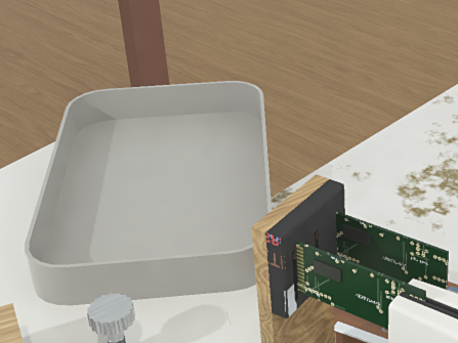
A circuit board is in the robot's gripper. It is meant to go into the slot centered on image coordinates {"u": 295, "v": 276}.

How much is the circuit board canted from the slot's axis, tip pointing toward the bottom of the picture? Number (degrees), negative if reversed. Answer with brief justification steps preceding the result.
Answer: Tip at [297, 266]
30 mm back along its center line: [354, 289]
If it were straight, that would be at [354, 289]
The difference has a component of 0.4 px toward the bottom of the picture
At about 2.37 px/mm, that's 0.4 / 2.37 = 0.2 mm
Its rear end leans asin(0.2 / 30) = 0° that way
Answer: 0
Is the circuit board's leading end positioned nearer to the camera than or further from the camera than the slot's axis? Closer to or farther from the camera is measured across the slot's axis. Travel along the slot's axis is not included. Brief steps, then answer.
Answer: Tip at [297, 266], slot at [295, 276]
Gap along the axis ≈ 1.7 mm
Pushed straight in, it lands at [294, 265]
Its miss has a component of 4.8 px nearer to the camera
Scale that way ≈ 1.08 px/mm
Offset = 4.8 / 1.08 = 4.4 mm
Answer: nearer
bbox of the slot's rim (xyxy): [291, 249, 298, 302]
